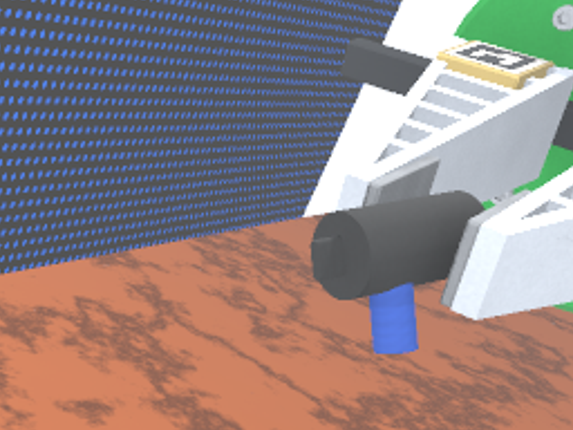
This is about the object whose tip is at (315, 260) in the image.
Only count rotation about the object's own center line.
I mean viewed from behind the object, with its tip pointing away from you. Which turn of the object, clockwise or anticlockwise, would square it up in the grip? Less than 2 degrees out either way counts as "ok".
Anticlockwise
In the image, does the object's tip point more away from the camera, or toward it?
Toward
